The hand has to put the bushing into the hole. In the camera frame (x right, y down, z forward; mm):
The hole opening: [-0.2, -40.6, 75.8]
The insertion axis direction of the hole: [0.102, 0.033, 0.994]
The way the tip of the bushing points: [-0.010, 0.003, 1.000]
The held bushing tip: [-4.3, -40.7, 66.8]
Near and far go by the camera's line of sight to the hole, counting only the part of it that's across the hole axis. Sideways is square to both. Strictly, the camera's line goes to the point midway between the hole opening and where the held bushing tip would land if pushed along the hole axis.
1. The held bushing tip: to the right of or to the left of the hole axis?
left

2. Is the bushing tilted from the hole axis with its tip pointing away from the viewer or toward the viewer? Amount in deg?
3° away

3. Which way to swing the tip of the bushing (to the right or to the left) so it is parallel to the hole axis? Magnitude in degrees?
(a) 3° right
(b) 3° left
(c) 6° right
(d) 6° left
c
